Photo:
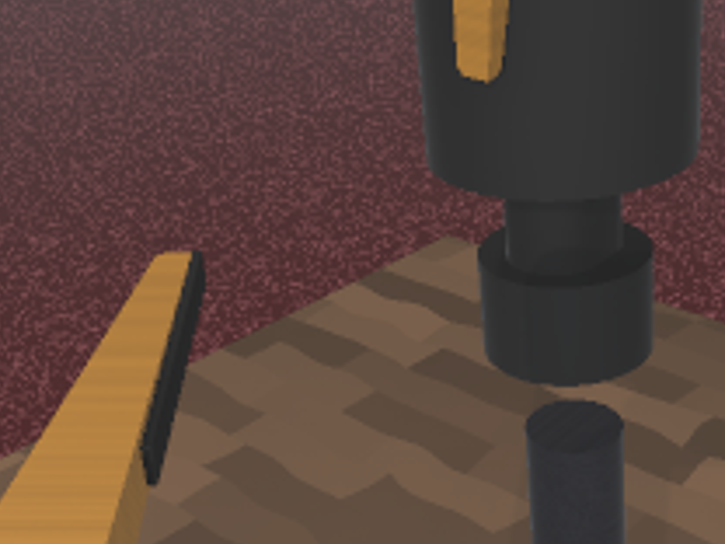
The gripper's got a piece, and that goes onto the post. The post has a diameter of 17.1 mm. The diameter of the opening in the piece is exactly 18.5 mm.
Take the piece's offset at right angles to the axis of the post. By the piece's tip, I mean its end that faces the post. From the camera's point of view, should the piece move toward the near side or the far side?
Toward the far side.
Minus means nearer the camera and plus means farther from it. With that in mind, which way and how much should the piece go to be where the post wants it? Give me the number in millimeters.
+6.0 mm
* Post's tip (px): [574, 425]
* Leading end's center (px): [568, 343]
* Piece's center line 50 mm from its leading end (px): [557, 44]
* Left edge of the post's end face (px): [525, 426]
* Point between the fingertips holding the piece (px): [555, 29]
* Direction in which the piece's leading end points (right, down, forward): [0.08, 0.89, 0.44]
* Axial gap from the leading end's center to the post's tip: 19.8 mm
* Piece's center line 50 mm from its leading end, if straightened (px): [557, 44]
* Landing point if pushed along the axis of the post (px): [571, 444]
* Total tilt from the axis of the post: 0°
